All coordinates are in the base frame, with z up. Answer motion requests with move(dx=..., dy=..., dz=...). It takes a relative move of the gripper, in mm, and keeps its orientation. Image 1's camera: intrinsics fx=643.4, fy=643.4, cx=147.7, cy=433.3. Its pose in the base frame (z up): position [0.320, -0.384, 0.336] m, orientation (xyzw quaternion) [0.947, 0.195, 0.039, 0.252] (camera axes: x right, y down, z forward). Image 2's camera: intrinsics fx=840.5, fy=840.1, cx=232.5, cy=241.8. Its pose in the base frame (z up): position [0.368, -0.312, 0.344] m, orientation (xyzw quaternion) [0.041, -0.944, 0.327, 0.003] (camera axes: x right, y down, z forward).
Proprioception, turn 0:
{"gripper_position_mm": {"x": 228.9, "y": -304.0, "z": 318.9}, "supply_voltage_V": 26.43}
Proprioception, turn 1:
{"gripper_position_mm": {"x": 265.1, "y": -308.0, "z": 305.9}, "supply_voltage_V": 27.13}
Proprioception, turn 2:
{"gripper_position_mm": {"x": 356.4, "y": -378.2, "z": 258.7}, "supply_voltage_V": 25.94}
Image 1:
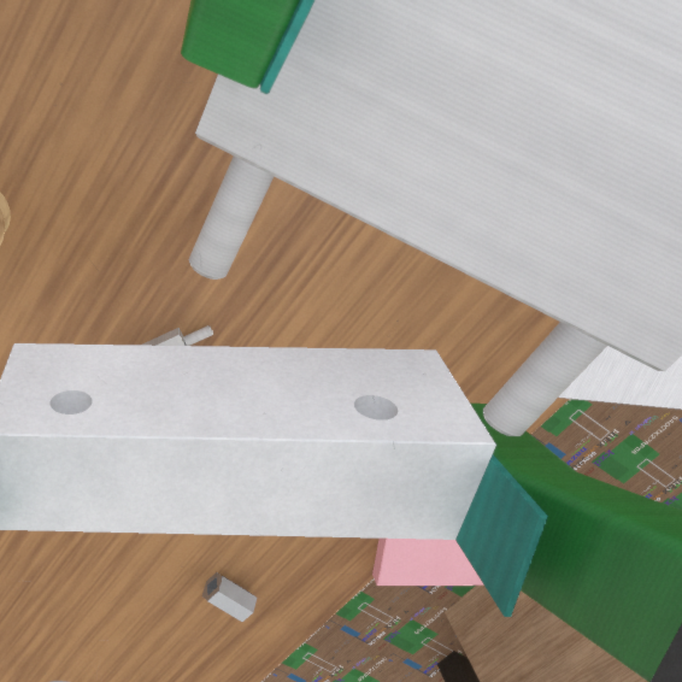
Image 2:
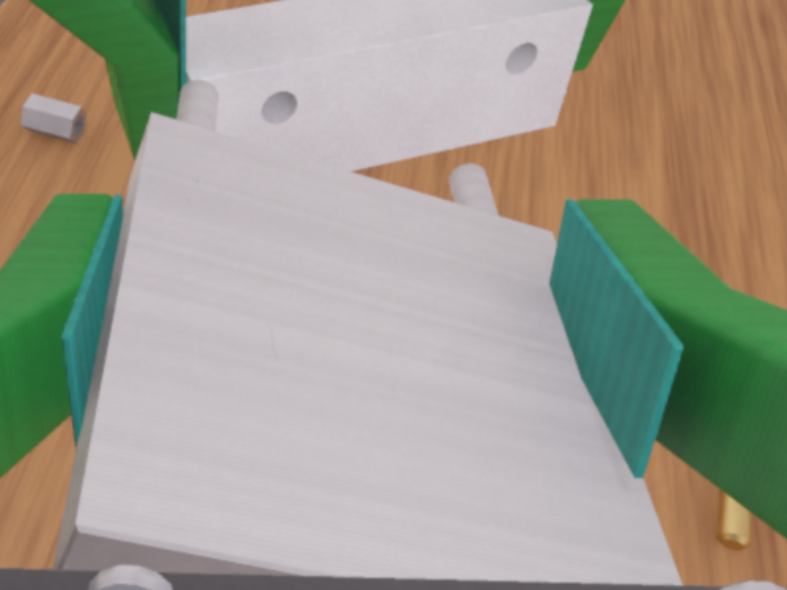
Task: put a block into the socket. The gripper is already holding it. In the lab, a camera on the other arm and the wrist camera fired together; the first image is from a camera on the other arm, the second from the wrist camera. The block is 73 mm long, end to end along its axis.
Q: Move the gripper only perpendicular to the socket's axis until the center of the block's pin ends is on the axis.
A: move(dx=-15.1, dy=-6.3, dz=-0.1)
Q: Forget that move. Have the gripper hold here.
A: move(dx=0.0, dy=0.0, dz=0.0)
